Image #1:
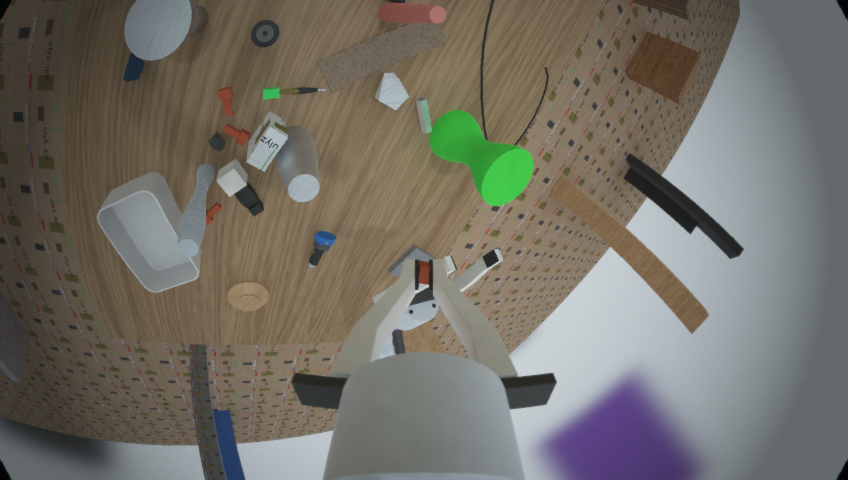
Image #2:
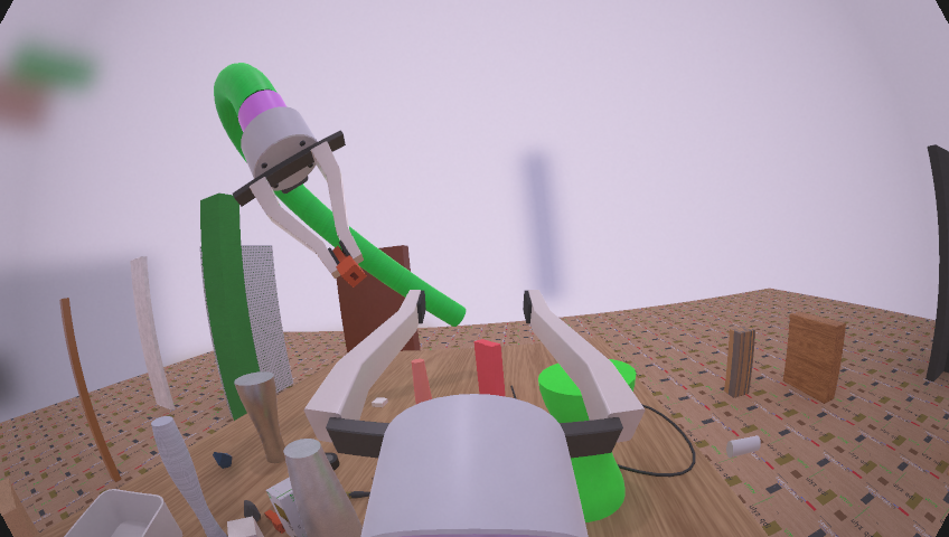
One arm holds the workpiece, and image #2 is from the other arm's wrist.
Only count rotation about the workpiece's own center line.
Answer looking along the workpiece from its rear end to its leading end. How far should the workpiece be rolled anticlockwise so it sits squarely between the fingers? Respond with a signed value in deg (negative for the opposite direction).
10
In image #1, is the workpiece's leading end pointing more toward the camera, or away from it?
Away
